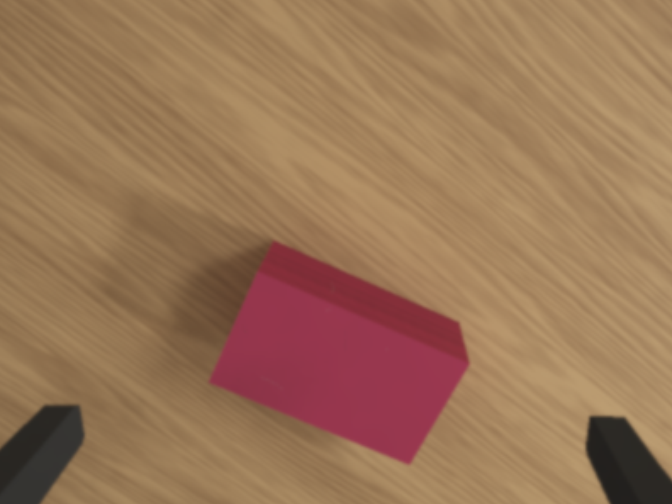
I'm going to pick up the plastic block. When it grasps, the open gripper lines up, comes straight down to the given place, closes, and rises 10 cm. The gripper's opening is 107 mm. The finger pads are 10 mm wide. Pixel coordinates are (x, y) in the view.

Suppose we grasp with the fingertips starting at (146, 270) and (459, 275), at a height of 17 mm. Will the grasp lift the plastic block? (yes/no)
no
